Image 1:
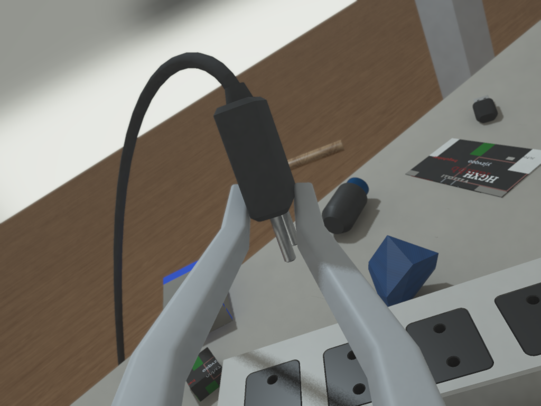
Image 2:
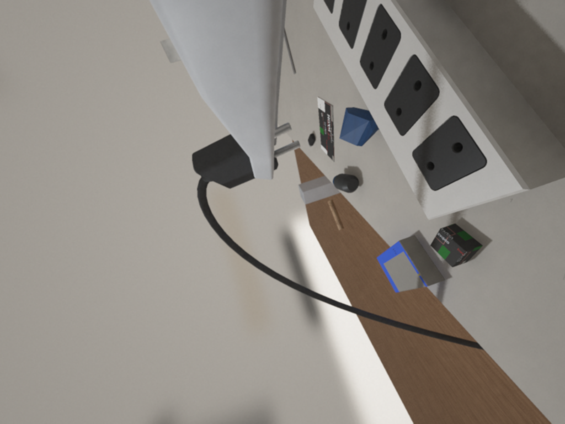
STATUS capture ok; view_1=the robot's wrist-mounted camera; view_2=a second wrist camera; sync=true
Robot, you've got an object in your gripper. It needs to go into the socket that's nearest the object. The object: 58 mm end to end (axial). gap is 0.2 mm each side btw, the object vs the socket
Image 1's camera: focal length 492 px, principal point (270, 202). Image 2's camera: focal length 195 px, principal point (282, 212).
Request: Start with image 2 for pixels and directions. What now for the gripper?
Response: Swing the object's rear end 6 degrees up in the image and 16 degrees closer to the camera, pivoting on its tip. Move the object 1 mm farther from the camera. Then push it straight in.
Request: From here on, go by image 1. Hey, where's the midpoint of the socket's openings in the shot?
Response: (355, 371)
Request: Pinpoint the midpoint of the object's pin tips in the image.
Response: (292, 252)
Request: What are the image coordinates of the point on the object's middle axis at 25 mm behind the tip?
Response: (270, 189)
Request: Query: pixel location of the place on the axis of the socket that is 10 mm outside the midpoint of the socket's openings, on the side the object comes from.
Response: (348, 355)
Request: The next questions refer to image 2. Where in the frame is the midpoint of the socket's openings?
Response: (407, 99)
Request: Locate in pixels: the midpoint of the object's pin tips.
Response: (295, 135)
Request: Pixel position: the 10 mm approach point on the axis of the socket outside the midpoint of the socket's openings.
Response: (391, 104)
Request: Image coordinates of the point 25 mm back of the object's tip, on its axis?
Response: (256, 153)
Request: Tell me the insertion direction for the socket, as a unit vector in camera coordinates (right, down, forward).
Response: [0.95, -0.32, 0.03]
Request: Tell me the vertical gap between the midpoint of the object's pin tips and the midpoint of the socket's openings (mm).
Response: 69
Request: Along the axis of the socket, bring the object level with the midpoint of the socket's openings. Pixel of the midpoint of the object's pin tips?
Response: (408, 98)
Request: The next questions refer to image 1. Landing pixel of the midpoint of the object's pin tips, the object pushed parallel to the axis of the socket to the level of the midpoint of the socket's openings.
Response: (354, 373)
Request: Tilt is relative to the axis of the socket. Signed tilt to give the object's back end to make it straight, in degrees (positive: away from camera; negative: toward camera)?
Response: -16°
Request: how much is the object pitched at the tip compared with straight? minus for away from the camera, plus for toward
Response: +16°
